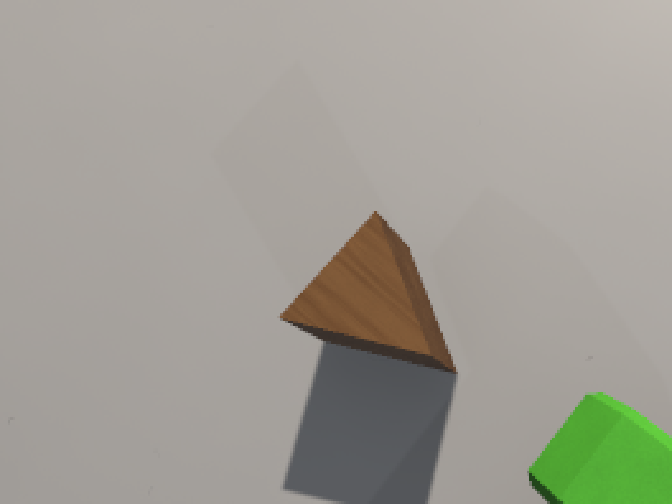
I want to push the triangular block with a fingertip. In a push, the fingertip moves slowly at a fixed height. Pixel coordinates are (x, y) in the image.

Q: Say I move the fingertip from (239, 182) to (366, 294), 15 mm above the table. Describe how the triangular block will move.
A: It slides along with almost no turn.
